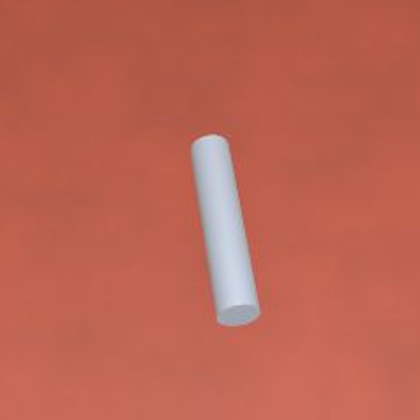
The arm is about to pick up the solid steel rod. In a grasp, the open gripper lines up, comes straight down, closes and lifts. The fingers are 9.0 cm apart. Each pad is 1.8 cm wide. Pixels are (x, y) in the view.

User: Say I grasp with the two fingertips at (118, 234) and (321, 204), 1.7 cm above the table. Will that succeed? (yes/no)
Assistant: no
